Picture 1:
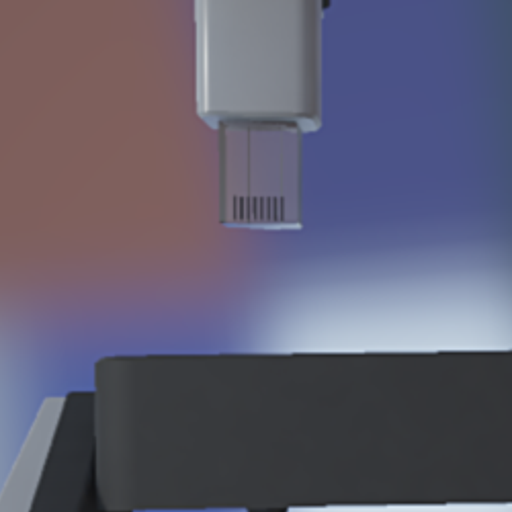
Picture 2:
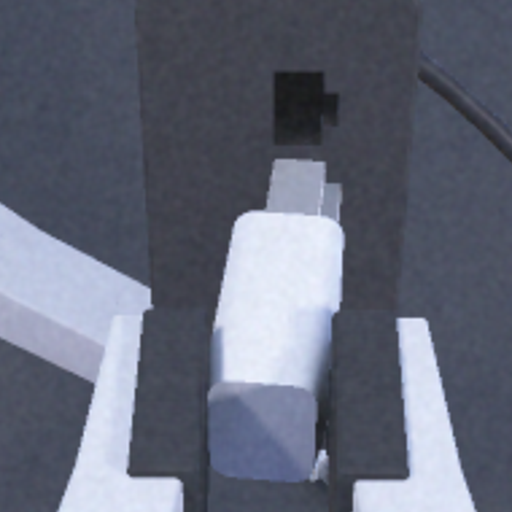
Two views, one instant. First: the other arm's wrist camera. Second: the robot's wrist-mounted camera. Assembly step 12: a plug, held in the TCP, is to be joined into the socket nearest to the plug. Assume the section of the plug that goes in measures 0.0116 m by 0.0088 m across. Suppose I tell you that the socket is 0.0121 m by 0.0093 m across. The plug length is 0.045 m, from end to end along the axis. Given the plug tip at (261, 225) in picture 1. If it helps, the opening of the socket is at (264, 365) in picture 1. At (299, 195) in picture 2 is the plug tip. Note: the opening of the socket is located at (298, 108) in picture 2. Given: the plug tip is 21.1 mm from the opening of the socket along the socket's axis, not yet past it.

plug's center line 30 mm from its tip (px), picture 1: (260, 20)
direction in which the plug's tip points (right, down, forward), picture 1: [-0.01, 0.99, 0.12]
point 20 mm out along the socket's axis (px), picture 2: (299, 190)
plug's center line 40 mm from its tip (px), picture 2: (266, 403)
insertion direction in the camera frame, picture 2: [0.01, -0.71, 0.71]
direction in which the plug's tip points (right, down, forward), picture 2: [0.11, -0.72, 0.69]
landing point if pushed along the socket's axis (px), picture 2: (298, 108)
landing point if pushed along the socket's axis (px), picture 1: (264, 365)
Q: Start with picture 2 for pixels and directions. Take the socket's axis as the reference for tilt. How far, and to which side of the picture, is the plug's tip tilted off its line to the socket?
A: 6° to the right
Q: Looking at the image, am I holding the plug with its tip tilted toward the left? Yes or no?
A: No
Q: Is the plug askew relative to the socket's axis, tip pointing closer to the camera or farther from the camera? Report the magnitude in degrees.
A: closer, 1°
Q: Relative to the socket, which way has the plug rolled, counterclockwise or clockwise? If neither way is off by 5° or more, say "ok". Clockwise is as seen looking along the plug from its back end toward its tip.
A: ok
